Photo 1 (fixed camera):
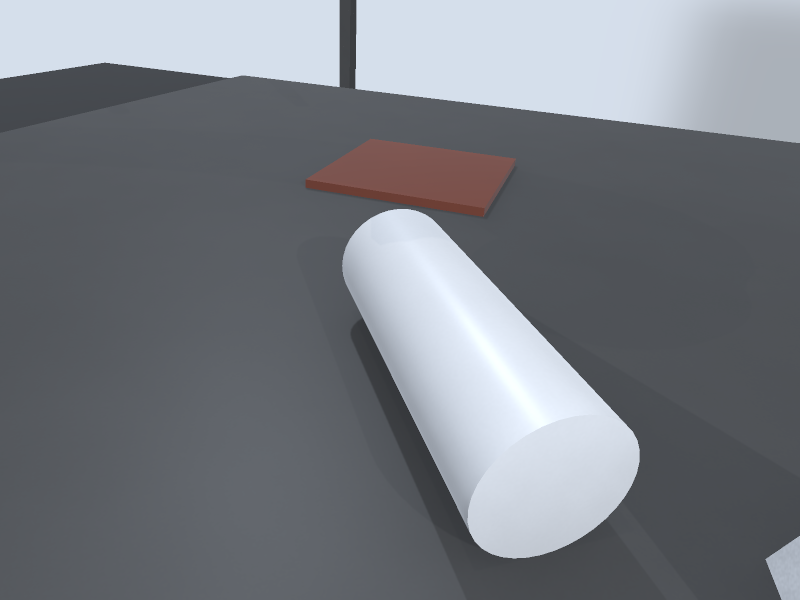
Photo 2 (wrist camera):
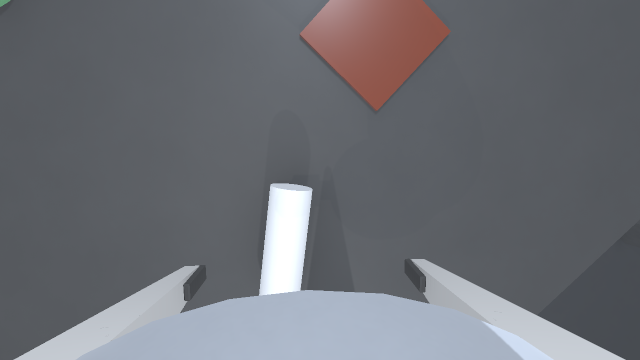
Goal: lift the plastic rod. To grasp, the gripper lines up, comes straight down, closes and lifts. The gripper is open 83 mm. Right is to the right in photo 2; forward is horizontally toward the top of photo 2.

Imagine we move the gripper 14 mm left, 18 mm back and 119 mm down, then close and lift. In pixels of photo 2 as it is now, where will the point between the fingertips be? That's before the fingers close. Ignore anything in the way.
[289, 228]

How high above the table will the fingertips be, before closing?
18 mm

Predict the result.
It's held firmly, and lifts cleanly.
